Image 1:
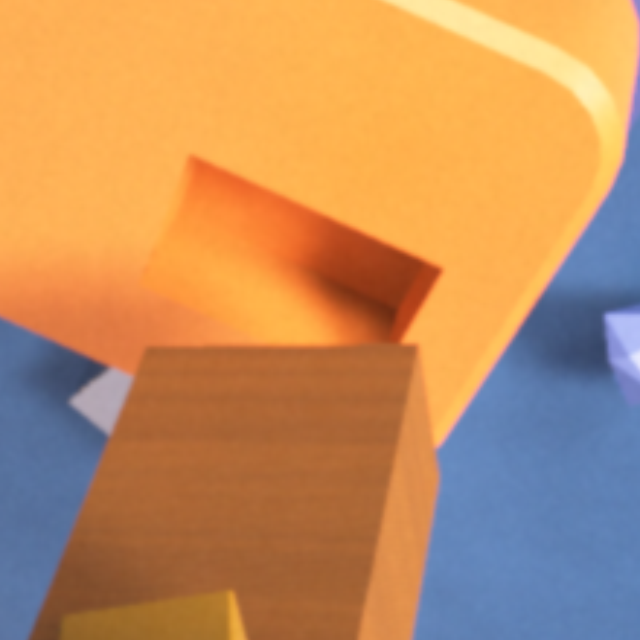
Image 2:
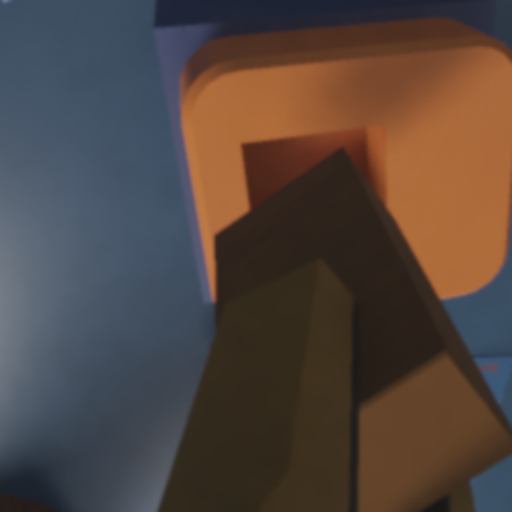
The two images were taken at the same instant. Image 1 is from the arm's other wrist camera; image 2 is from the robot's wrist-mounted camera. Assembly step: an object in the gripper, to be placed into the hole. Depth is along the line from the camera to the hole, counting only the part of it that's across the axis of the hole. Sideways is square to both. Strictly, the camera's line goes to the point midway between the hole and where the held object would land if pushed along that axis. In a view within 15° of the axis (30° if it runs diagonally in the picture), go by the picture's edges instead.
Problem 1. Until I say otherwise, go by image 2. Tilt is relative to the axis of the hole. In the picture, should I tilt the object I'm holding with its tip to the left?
Yes

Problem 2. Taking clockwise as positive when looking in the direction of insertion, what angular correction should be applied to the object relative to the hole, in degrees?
30°

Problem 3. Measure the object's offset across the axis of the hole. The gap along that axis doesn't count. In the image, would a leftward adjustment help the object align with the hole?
No

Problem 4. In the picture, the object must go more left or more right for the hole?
More right
